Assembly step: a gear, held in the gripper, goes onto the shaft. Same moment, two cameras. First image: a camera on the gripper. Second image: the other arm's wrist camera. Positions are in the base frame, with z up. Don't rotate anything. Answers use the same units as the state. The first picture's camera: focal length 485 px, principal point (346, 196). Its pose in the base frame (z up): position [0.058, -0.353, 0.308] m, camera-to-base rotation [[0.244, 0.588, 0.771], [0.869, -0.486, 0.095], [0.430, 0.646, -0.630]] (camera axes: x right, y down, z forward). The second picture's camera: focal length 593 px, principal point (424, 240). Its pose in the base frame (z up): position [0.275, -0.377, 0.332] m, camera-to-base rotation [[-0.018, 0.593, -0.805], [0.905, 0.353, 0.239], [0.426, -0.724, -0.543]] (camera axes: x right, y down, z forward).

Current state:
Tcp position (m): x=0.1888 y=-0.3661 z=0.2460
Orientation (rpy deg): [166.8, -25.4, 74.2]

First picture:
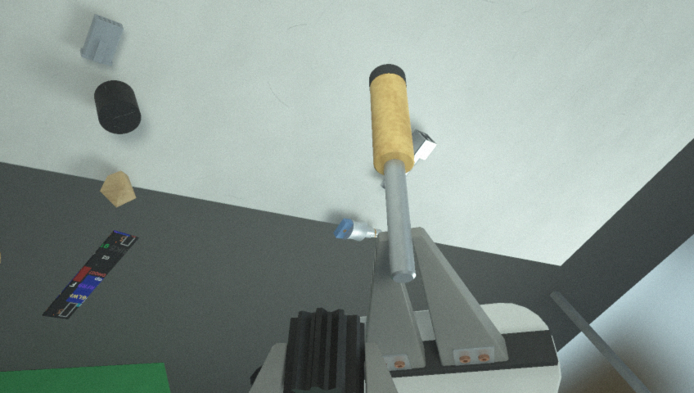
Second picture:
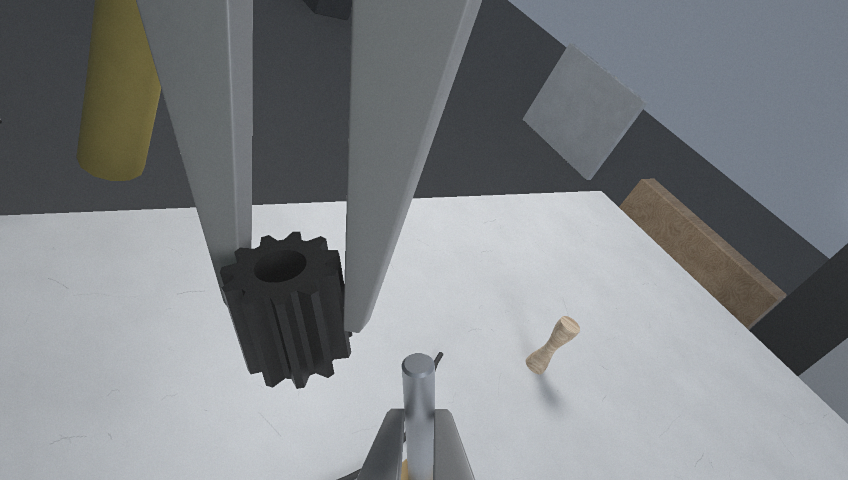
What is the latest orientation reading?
[166.8, -25.4, 74.2]
